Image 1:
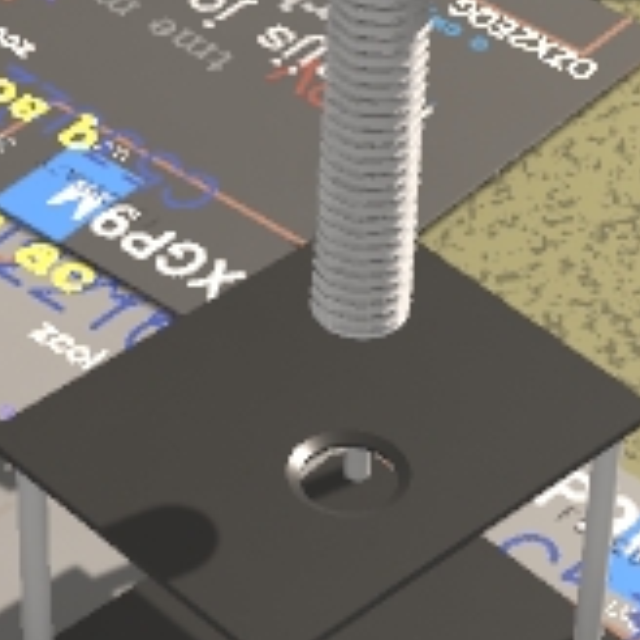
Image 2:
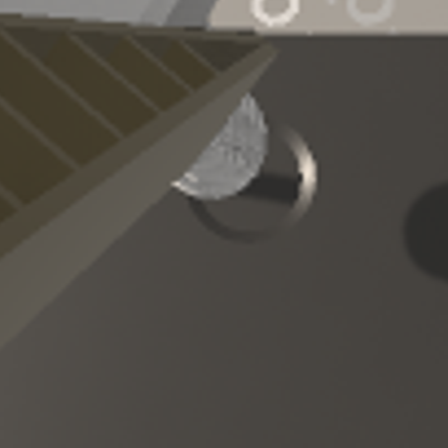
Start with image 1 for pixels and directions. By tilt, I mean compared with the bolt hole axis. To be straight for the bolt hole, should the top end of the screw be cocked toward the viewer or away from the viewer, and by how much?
Toward the viewer, 3.4°
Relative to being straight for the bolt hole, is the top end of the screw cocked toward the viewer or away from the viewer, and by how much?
Away from the viewer, 3.4°
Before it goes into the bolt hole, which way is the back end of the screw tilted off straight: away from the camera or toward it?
The back end is tilted 3.4° away from the camera.
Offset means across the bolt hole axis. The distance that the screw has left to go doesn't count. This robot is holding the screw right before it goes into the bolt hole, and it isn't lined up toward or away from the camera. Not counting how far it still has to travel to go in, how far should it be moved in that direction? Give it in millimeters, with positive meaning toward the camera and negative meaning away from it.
+4 mm
